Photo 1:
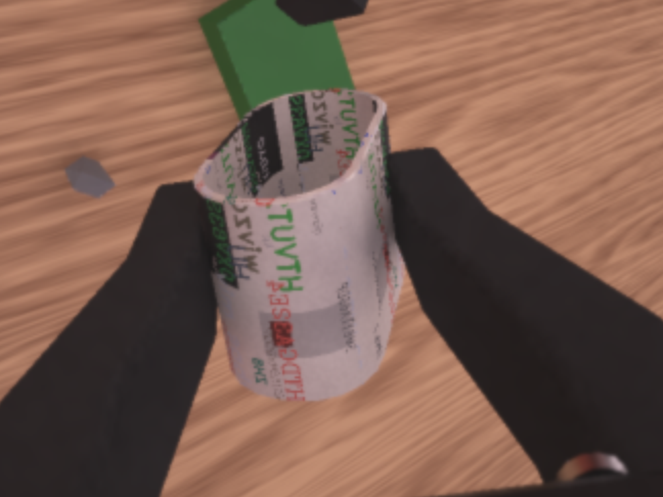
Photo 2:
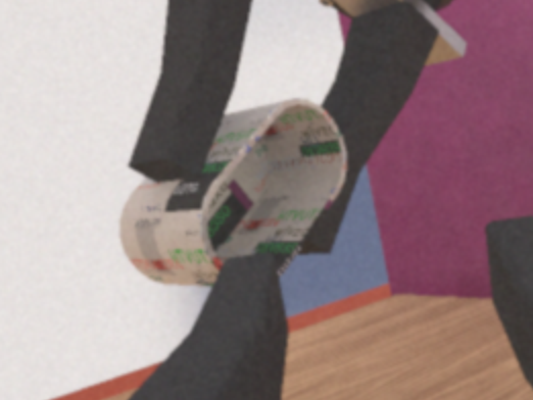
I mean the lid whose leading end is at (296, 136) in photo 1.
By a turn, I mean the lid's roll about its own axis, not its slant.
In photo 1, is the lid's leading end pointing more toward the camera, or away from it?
toward

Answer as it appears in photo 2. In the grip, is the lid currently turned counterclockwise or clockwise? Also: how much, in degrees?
19° clockwise
